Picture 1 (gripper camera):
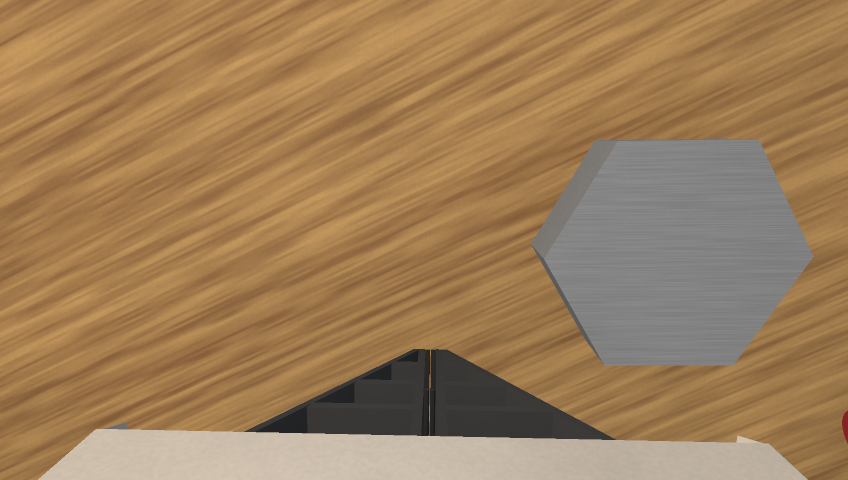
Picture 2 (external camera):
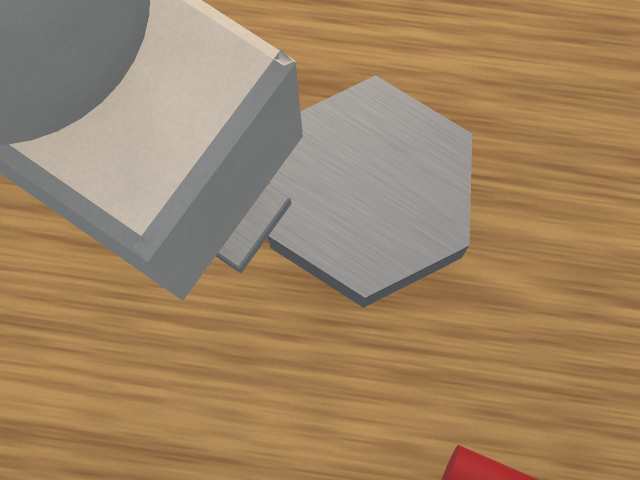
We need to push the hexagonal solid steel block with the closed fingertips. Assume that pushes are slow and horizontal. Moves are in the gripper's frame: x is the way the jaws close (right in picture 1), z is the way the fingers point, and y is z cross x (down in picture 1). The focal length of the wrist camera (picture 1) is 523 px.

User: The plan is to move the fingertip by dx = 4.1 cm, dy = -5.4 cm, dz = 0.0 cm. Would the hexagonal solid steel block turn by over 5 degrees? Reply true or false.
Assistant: true
